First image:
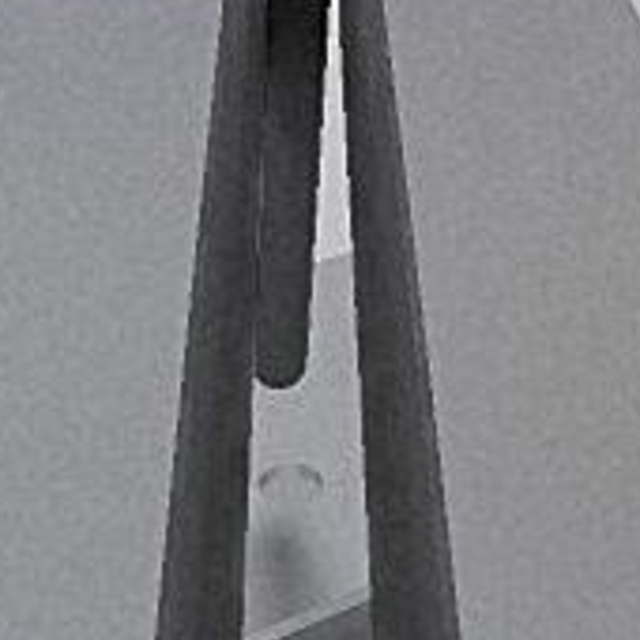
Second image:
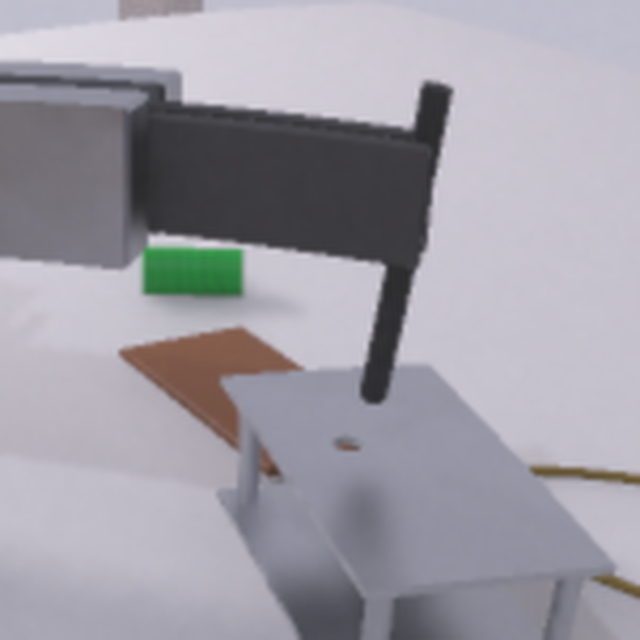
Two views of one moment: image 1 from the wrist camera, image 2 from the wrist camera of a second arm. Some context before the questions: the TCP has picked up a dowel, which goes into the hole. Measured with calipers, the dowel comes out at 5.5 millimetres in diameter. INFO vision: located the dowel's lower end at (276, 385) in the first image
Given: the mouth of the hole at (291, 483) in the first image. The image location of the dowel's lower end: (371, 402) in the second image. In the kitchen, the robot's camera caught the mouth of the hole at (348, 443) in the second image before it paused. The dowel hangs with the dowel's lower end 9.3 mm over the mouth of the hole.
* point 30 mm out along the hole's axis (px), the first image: (287, 219)
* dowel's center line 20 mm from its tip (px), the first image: (287, 194)
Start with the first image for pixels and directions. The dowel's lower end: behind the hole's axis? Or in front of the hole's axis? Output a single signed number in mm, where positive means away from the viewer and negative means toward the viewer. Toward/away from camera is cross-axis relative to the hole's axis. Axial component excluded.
3.7
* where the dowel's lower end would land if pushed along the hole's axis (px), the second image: (367, 444)
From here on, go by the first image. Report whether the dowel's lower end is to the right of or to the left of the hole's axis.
left
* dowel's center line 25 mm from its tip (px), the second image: (395, 290)
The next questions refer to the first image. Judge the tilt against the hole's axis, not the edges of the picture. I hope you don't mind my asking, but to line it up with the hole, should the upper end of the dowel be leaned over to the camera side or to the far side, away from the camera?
Camera side
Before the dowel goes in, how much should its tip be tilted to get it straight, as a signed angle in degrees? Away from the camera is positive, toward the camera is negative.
+6°
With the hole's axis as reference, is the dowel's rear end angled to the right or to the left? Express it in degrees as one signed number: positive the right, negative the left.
4
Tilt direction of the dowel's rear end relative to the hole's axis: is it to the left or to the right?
right
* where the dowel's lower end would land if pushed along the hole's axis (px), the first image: (278, 460)
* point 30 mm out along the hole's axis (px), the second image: (360, 304)
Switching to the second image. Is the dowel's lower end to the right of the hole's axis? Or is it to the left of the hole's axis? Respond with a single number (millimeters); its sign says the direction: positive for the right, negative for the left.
3.8
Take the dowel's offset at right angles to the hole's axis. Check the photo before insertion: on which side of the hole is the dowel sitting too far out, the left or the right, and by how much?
The right, 3.8 mm
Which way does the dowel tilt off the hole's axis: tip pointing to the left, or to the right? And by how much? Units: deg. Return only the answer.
6° left
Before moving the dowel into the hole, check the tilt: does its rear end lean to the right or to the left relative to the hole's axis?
right
